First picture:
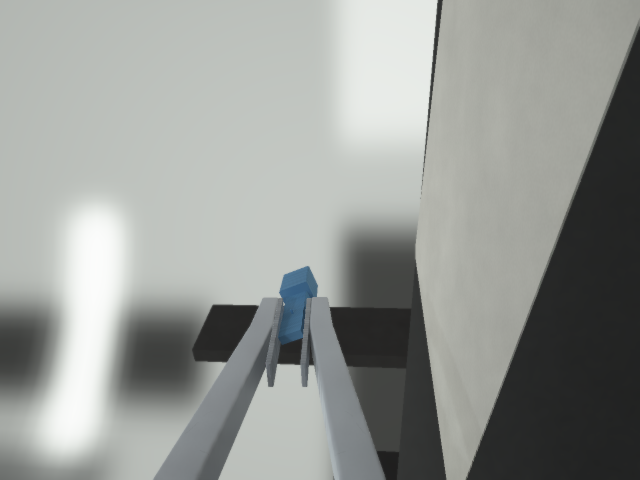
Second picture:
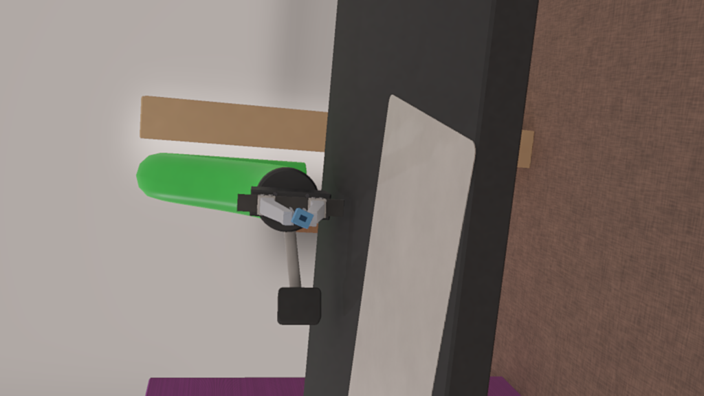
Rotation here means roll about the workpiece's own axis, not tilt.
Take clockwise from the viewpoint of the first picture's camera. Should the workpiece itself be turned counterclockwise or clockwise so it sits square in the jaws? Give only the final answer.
Clockwise
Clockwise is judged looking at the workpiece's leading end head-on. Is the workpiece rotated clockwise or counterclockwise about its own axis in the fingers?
Clockwise
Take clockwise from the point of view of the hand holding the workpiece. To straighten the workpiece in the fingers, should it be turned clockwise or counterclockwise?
Clockwise
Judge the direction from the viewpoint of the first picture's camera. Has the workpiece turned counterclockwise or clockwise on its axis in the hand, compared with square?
Counterclockwise
